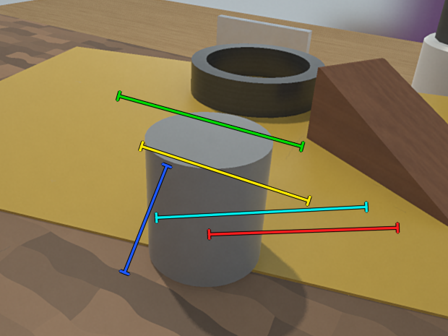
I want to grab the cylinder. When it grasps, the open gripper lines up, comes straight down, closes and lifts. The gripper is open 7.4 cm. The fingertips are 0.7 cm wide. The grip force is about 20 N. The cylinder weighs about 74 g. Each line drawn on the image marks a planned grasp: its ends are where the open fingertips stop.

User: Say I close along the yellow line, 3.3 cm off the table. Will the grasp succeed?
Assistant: Yes
